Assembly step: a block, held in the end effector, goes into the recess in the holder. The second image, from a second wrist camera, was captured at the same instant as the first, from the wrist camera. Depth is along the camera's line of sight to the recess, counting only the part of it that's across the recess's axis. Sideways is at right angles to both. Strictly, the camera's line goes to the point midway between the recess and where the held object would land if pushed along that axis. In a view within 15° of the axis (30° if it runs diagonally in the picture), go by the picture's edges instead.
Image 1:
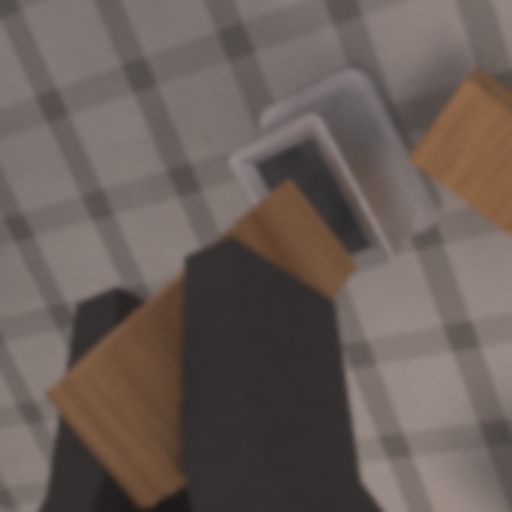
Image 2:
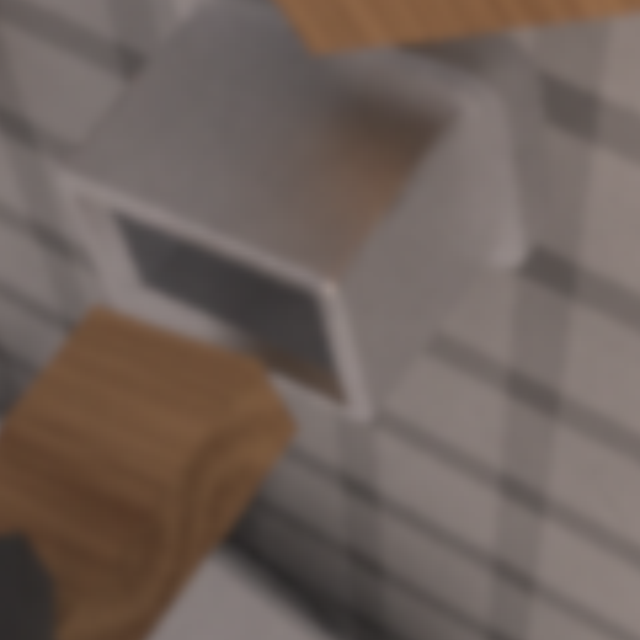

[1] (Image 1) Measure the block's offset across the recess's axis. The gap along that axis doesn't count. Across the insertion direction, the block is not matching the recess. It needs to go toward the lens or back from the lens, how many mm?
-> Toward the lens, 1 mm.

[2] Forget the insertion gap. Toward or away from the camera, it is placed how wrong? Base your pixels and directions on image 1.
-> Too far away from the camera

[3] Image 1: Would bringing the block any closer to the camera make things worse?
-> No

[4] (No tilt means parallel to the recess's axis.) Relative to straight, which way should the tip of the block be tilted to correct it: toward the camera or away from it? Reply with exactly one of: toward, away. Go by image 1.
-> away

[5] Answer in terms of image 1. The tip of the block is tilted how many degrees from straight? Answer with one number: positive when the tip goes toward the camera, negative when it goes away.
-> +2.2°

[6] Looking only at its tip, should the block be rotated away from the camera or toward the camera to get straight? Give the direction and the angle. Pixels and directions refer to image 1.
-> Away from the camera, 2.2°

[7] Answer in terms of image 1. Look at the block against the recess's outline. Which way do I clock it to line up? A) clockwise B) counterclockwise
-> A

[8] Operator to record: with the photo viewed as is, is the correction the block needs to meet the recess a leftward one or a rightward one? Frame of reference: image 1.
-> Leftward

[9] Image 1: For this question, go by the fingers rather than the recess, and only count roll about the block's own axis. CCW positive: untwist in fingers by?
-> -10.8°

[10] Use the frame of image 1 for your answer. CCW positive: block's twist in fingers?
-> +10.8°
